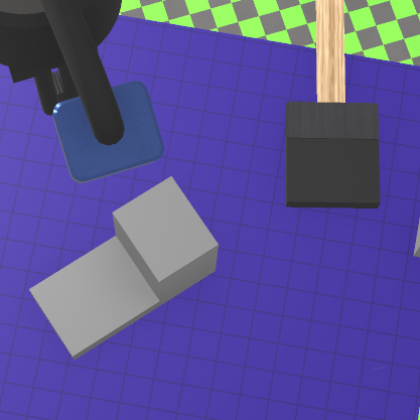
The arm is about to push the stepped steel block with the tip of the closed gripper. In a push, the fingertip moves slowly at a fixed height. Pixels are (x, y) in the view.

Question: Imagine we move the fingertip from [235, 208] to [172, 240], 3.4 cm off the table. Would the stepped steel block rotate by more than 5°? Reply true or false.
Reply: false

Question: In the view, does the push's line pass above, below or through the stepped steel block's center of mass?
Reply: Through it

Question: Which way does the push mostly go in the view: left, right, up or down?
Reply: left
